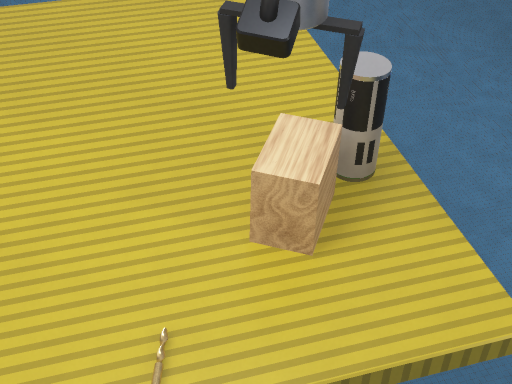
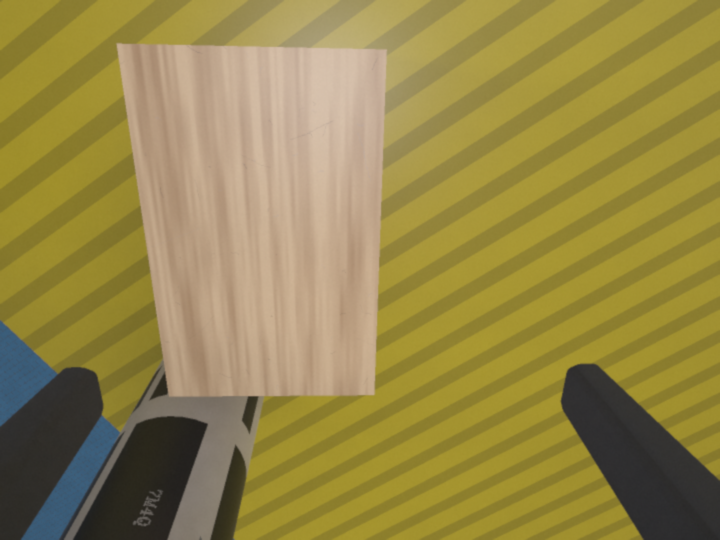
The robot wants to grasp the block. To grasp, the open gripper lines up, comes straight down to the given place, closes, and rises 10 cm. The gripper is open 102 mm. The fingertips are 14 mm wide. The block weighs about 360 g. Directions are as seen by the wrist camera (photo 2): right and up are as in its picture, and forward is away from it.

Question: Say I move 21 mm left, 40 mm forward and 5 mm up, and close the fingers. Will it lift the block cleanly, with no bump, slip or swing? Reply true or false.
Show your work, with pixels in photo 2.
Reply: Open fingertips: (97, 341) and (440, 339)
Their height above the table: 93 mm
Way in: clear.
Between the pads: nothing. They close 2 mm short of it.
Answer: false

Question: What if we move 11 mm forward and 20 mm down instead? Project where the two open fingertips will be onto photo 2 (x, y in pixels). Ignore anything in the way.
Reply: (123, 463) and (546, 457)

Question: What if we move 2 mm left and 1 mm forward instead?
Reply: (93, 390) and (553, 385)
